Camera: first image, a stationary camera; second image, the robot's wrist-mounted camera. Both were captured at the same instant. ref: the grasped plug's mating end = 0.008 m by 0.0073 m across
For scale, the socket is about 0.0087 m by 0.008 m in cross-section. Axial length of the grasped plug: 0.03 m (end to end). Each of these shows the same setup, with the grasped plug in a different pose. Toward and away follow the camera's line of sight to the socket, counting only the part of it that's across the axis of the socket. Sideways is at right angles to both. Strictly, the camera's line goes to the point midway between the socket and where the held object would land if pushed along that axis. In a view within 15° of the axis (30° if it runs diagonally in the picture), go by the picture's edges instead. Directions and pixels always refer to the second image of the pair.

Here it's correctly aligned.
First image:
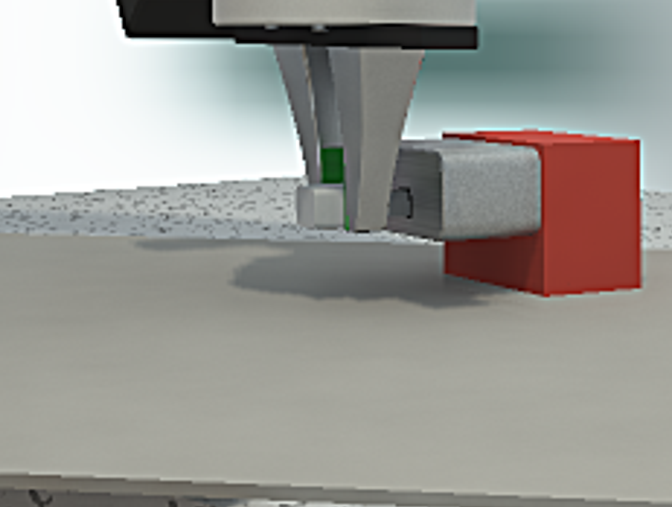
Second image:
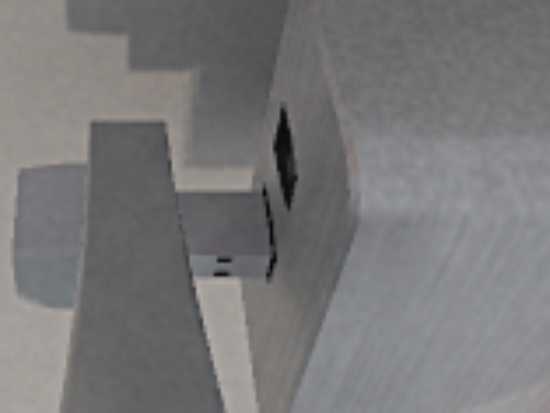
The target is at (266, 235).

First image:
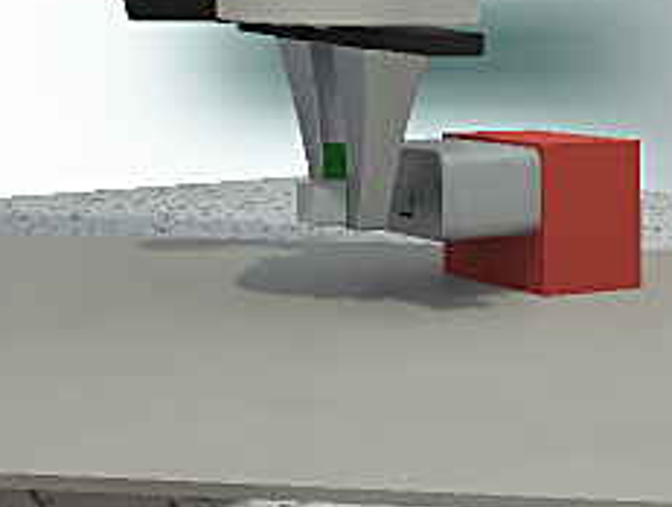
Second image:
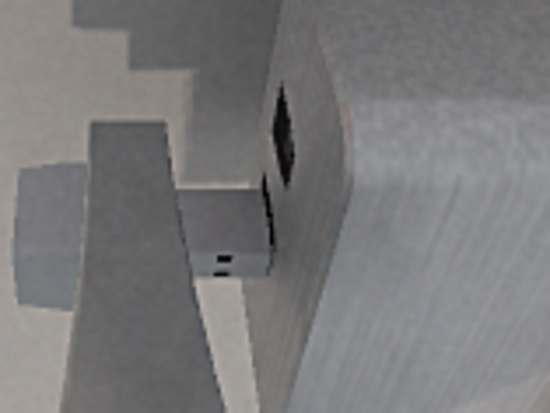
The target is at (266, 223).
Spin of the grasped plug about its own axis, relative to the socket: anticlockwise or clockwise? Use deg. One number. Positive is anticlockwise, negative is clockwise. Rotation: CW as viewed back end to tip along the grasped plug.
-1
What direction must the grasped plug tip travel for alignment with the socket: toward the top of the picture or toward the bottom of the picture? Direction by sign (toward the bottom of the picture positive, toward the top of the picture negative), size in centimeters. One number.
-0.1

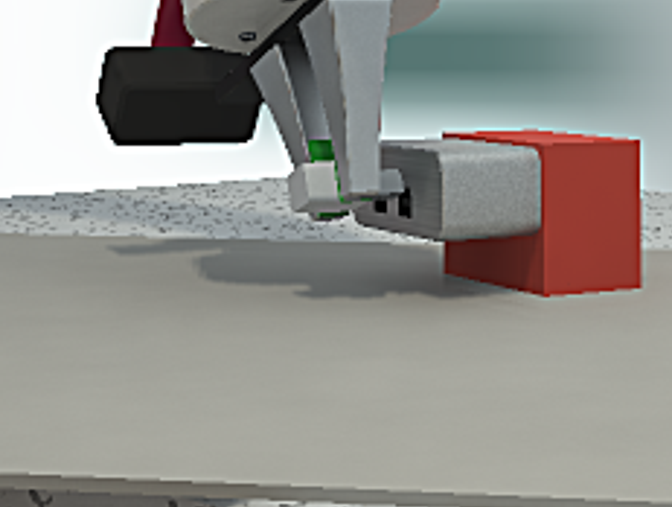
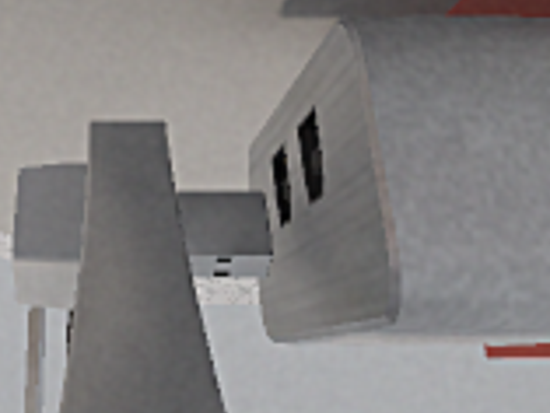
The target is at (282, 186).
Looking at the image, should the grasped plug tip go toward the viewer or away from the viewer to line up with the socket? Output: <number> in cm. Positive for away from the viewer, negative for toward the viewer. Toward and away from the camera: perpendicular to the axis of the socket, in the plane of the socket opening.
0.0
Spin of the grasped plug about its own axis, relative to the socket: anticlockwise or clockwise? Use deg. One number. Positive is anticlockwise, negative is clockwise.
+20
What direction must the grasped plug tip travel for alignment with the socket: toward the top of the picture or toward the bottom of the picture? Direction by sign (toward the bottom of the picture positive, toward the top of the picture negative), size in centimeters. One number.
-0.6

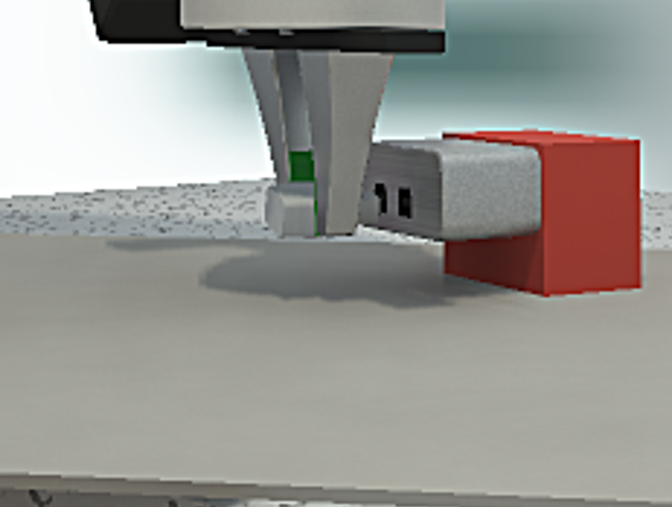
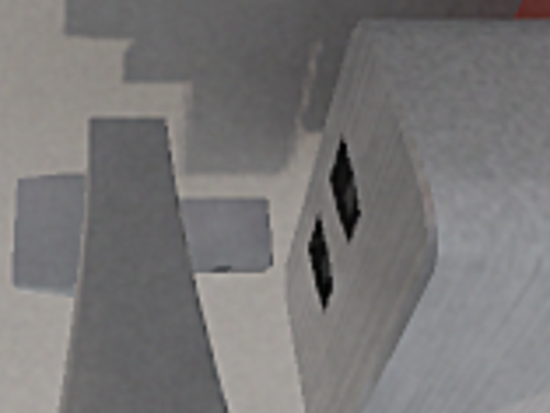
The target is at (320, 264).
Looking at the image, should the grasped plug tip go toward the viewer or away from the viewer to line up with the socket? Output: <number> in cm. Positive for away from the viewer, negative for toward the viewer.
+0.4
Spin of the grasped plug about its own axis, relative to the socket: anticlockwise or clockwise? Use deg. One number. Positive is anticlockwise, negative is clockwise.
-19
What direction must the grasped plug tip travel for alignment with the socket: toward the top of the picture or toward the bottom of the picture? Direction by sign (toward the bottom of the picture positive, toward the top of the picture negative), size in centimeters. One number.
+0.3

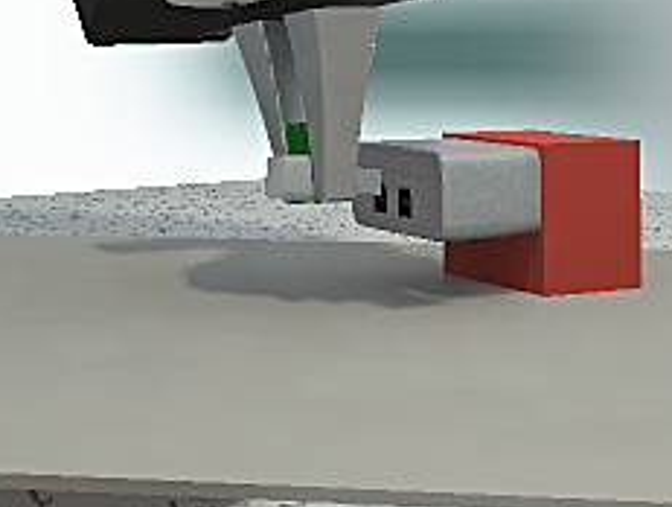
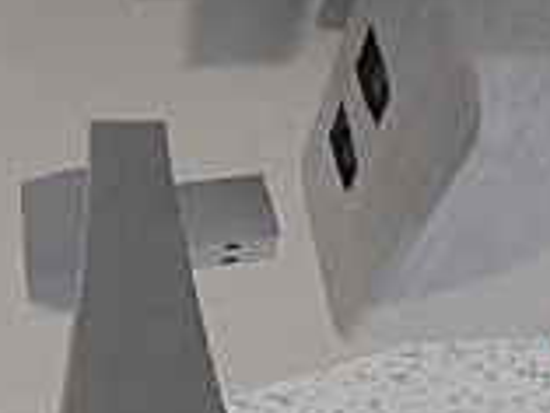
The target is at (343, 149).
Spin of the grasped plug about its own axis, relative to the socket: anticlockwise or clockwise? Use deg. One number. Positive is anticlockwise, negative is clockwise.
+5
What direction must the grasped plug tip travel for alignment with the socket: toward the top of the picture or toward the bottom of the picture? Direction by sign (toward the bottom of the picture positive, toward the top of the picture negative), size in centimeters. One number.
-0.8
